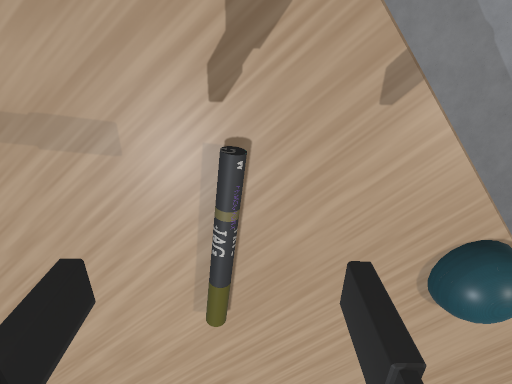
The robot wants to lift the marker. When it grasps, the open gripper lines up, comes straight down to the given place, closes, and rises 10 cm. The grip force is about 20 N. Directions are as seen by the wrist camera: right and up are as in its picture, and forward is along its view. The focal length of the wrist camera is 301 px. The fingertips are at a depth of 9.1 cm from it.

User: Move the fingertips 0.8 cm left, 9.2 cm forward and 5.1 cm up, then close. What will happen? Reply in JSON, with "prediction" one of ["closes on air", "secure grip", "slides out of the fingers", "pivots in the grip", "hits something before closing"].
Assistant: {"prediction": "secure grip"}

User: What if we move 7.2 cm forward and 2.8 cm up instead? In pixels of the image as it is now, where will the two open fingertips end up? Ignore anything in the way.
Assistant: [163, 189] and [304, 190]

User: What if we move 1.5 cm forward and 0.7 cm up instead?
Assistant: [114, 248] and [330, 250]
